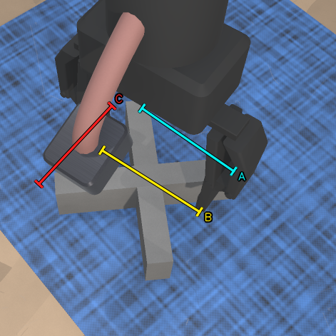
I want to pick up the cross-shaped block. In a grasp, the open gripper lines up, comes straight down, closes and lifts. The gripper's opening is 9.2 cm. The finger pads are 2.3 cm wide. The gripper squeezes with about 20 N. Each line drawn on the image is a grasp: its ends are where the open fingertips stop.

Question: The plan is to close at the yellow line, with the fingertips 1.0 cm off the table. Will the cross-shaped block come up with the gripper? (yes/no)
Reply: yes
